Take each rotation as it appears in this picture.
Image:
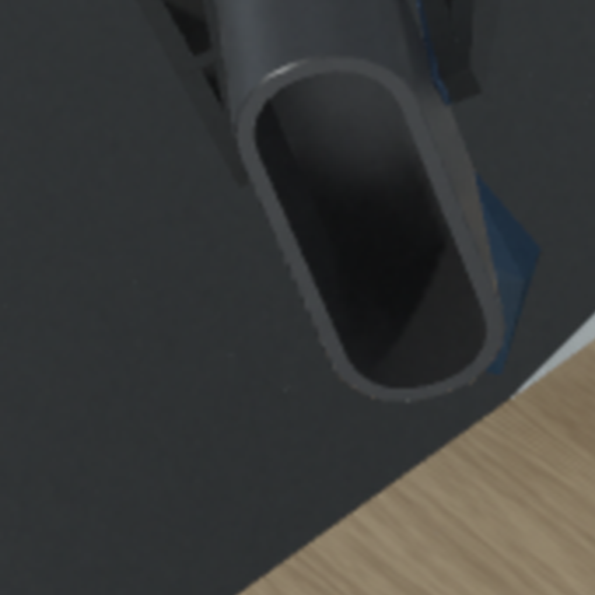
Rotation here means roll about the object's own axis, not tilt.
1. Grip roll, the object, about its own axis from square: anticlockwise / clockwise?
clockwise
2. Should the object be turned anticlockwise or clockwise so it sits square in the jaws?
anticlockwise
